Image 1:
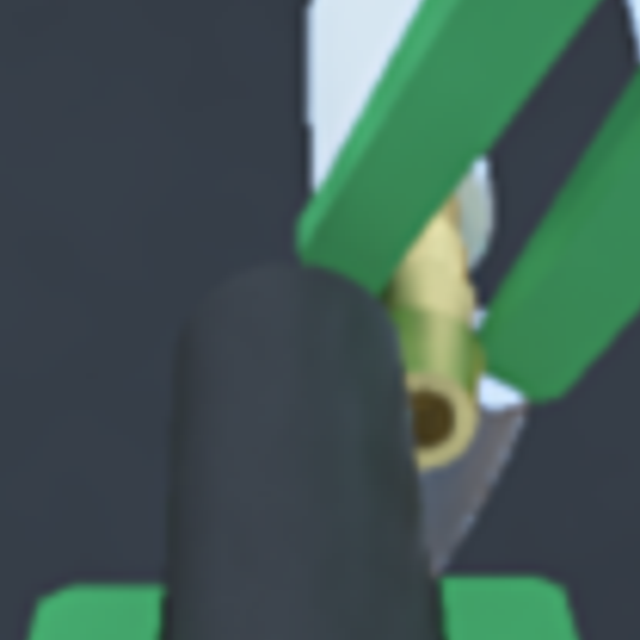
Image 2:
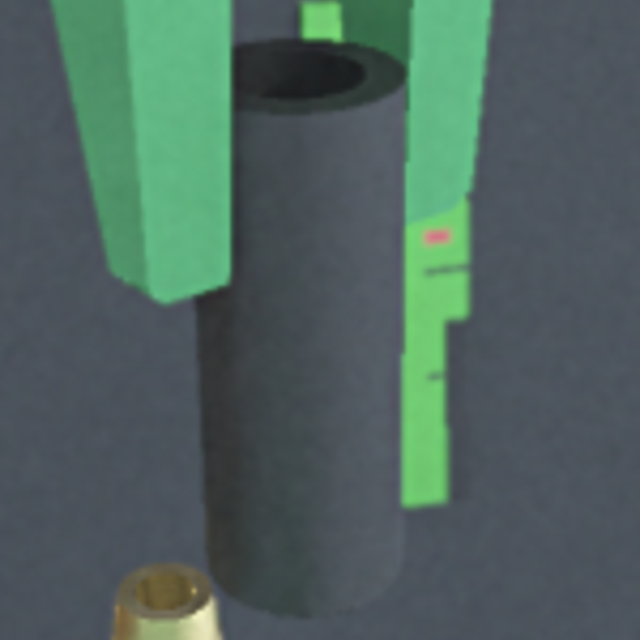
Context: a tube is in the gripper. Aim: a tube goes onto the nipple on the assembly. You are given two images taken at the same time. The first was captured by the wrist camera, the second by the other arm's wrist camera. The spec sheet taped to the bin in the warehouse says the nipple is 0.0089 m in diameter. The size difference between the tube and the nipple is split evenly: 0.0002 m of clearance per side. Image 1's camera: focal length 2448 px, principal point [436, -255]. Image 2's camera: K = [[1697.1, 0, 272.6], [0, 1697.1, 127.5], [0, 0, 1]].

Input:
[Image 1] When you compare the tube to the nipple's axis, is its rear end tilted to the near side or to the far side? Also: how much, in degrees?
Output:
0 deg

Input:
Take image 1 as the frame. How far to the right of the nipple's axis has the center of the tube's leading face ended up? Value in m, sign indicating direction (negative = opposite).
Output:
-0.0083

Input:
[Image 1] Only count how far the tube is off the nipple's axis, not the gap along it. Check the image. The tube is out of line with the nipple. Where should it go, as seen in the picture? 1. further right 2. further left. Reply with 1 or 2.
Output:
1

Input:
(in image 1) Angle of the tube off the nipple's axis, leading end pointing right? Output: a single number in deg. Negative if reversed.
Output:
-1

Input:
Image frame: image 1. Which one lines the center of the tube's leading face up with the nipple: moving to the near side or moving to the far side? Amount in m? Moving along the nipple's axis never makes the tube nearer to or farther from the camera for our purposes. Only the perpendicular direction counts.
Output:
Far side, 0.0060 m

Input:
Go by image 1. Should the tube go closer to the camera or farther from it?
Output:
Farther
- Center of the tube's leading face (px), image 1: [288, 365]
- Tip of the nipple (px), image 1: [422, 420]
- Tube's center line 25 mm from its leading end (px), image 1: [299, 612]
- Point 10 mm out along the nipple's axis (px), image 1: [430, 509]
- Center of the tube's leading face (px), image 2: [304, 557]
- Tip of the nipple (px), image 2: [165, 591]
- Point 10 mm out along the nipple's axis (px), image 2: [162, 475]
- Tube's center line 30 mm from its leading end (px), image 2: [297, 184]
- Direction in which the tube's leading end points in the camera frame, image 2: [0.02, 0.93, 0.38]
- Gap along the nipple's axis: 0.0026 m
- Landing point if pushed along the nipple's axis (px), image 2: [304, 587]
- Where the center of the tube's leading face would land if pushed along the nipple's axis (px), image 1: [288, 343]

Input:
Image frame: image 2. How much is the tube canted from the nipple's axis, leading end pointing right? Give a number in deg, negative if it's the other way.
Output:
1
